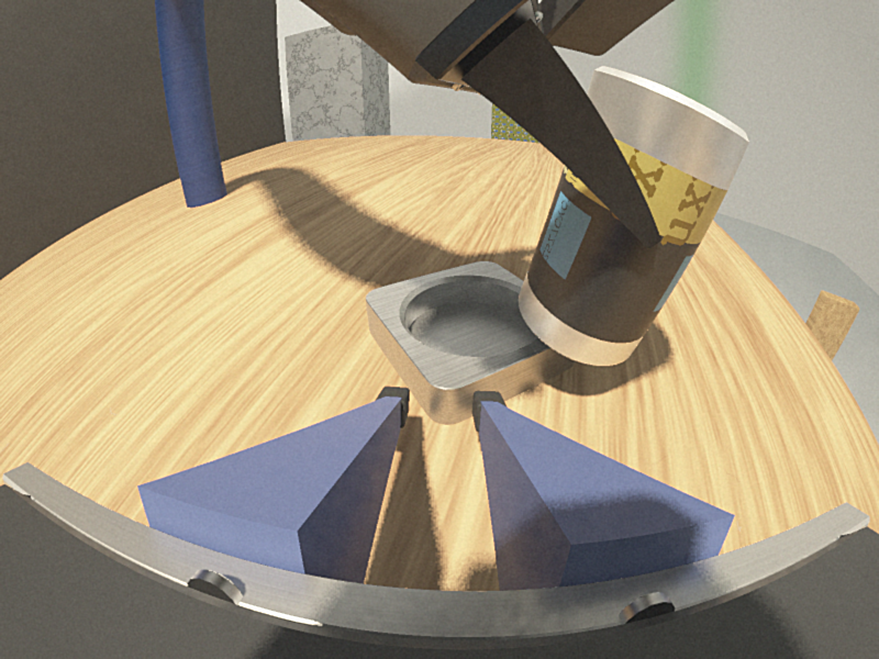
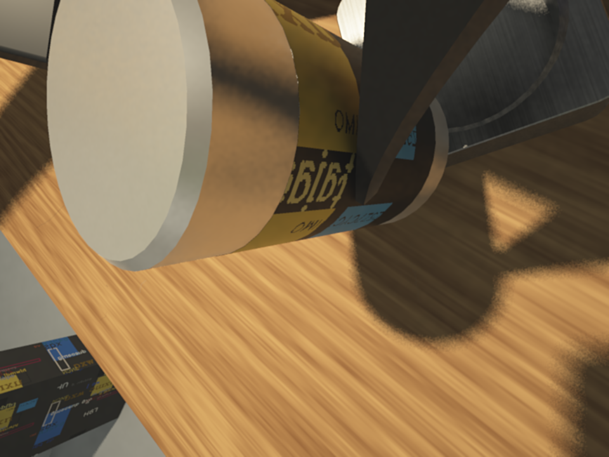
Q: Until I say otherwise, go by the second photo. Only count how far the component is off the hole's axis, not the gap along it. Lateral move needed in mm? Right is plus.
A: 24.5 mm

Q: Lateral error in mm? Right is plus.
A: -24.5 mm

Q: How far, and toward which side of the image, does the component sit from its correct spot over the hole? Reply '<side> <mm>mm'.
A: left 24.5mm

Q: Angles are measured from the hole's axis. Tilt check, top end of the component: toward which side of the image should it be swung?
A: Right

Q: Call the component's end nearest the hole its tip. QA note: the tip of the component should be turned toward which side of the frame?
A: Left

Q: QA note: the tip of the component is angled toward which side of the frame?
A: Right

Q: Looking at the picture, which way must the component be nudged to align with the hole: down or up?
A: Up

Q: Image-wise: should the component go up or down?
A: Up

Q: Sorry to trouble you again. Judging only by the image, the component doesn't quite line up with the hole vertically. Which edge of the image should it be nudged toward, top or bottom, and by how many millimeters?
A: Top, 34.1 mm

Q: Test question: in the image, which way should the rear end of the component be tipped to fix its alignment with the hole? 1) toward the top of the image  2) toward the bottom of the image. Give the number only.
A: 1

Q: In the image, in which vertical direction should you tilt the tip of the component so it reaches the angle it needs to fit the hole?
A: Down
